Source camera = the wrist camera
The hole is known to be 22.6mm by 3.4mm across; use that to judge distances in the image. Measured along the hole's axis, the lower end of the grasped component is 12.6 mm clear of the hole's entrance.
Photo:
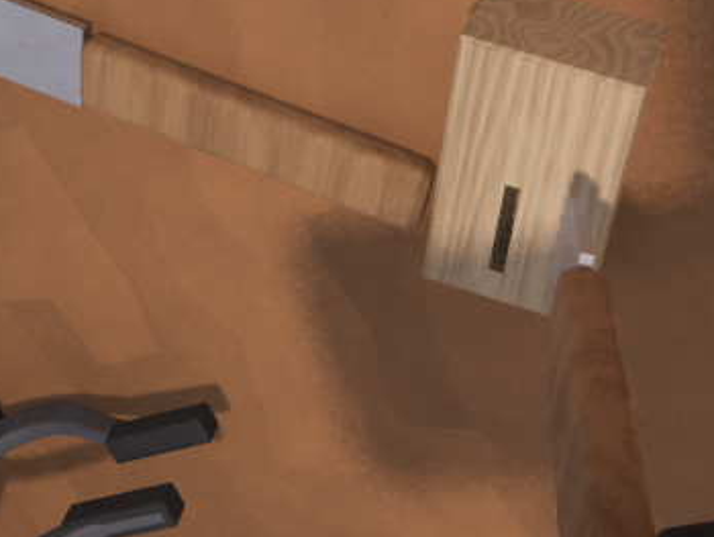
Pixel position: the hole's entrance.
(504, 230)
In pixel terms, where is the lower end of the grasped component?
(562, 233)
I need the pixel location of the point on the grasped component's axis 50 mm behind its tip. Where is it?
(581, 367)
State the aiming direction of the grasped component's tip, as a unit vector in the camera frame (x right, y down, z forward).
[-0.01, -0.50, 0.87]
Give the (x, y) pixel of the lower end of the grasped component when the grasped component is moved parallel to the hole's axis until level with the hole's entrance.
(577, 195)
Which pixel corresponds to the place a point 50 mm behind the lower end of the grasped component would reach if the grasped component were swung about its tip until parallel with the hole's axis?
(490, 412)
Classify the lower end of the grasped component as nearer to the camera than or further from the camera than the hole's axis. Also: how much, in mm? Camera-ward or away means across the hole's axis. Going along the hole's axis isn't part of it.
Nearer, 15.5 mm
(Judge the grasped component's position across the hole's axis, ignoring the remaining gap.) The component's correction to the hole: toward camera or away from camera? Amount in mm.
Away from camera, 15.5 mm.
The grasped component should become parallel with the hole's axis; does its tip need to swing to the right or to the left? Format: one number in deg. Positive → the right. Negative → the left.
12
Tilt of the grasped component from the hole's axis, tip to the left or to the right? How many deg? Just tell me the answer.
Left, 12°
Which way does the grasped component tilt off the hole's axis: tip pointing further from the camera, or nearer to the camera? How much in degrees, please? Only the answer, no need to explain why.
Further, 17°
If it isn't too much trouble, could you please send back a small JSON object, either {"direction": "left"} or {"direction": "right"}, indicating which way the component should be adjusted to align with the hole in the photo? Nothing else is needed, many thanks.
{"direction": "left"}
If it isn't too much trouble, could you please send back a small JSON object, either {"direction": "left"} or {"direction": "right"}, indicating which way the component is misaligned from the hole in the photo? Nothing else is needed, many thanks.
{"direction": "right"}
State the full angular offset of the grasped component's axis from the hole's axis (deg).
21°
